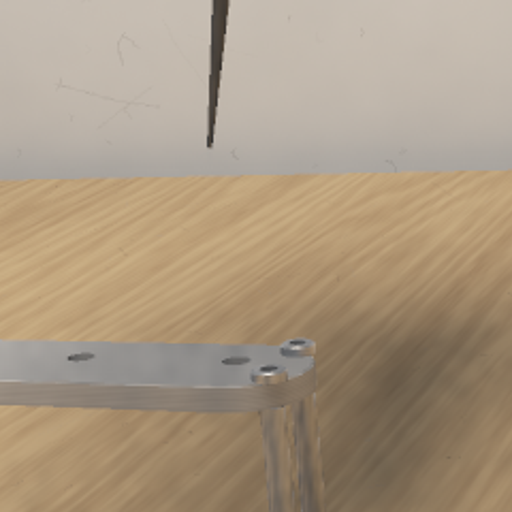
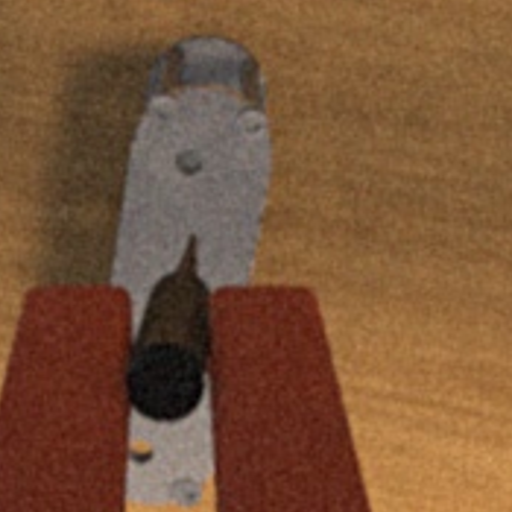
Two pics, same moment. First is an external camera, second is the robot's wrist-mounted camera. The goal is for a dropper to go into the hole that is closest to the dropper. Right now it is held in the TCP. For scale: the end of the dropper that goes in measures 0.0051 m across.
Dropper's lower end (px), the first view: [209, 147]
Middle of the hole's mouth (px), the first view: [236, 360]
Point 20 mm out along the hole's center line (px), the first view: [226, 262]
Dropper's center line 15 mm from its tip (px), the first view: [215, 71]
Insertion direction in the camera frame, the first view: [0.11, 0.99, 0.10]
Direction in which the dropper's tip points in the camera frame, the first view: [-0.06, 0.99, 0.15]
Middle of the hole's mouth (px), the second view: [188, 161]
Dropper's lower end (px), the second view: [193, 236]
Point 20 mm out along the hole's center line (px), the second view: [185, 191]
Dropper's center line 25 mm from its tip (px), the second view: [188, 264]
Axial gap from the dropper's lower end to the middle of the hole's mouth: 43.6 mm
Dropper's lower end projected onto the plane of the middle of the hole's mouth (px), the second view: [200, 164]
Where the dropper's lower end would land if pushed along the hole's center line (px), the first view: [231, 364]
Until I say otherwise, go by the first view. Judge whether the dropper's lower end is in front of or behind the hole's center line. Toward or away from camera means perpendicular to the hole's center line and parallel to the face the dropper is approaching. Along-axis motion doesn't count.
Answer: In front
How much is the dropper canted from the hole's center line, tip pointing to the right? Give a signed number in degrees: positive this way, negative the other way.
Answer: -9.9
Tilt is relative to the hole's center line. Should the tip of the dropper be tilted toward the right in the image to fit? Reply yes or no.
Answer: yes
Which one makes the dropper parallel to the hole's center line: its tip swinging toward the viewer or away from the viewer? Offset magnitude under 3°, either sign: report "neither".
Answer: neither
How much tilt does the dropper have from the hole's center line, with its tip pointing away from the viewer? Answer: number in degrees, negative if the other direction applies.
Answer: 1.8
